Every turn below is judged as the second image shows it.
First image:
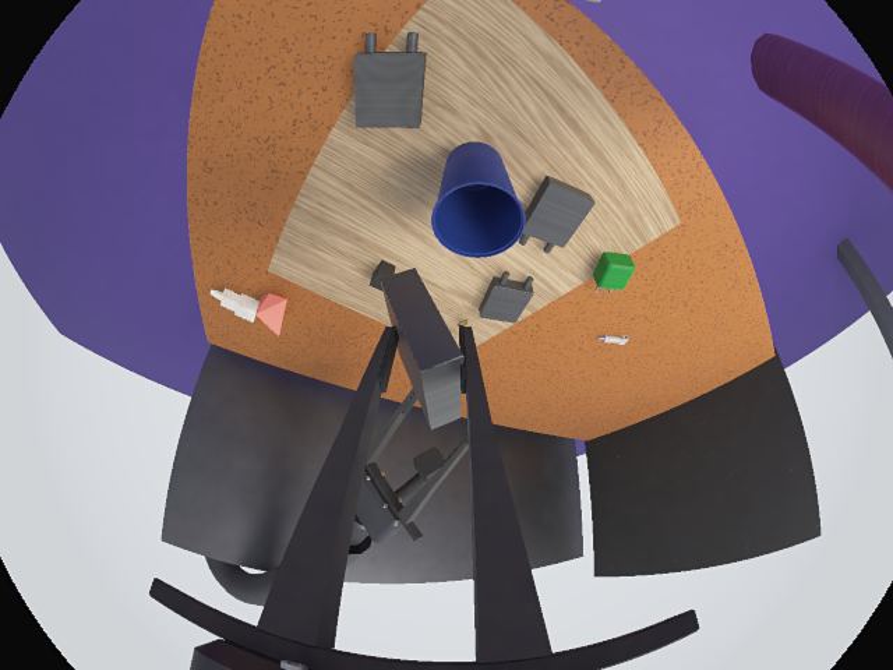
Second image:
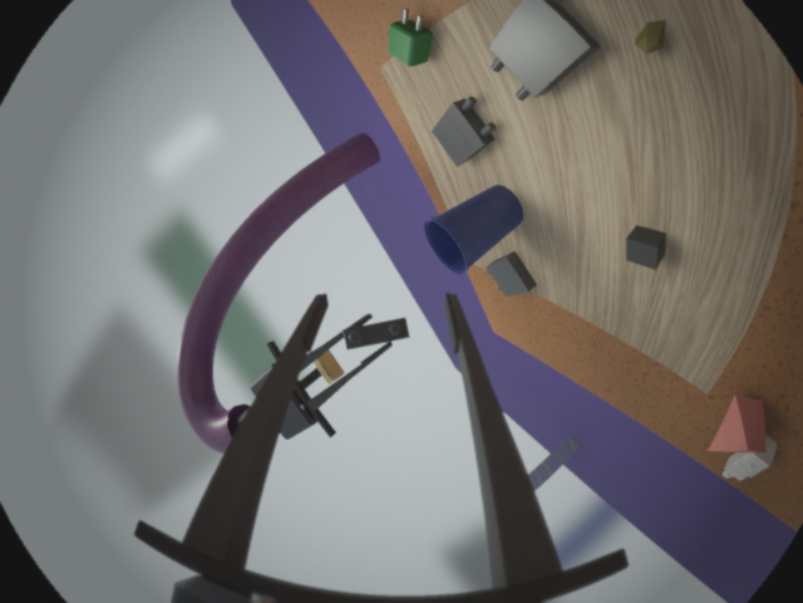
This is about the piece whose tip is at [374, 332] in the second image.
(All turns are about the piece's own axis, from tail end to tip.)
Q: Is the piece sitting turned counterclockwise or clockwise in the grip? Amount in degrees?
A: clockwise, 24 degrees

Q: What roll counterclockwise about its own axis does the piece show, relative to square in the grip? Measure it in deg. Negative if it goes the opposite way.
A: -24
